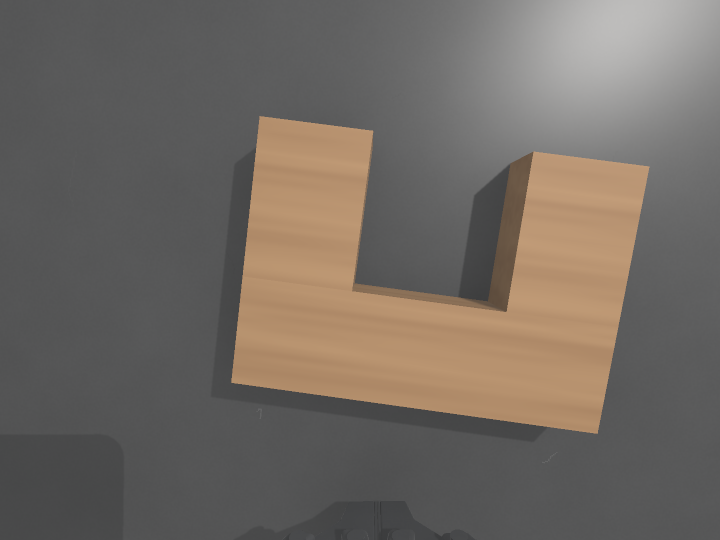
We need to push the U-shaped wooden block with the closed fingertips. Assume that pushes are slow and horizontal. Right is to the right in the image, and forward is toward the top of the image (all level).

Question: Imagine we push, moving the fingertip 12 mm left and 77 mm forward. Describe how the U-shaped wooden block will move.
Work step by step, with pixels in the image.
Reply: The push goes from [377, 515] to [335, 265].
In the image, it goes mostly up.
The center of mass is at [425, 291].
The push's line passes left of the center of mass.
Pushing up, left of the center of mass, turns it clockwise.
Answer: It slides, and turns clockwise by about 20° (seen from above).

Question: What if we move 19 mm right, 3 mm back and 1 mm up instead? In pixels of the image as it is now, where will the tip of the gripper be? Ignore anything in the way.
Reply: [439, 529]
